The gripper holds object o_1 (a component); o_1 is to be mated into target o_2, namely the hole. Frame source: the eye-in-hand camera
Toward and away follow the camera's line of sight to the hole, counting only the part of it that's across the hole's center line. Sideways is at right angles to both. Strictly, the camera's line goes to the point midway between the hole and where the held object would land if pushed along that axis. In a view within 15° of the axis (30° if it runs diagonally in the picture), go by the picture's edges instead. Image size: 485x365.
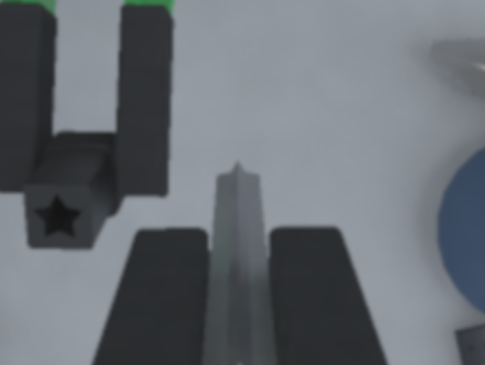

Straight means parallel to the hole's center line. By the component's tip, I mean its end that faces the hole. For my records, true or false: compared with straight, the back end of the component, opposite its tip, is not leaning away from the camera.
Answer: True

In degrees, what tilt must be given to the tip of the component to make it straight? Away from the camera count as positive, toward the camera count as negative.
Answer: -5.5°

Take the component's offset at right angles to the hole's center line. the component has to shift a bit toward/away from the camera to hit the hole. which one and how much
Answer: away, 20.2 mm

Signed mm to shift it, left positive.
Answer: 27.4 mm
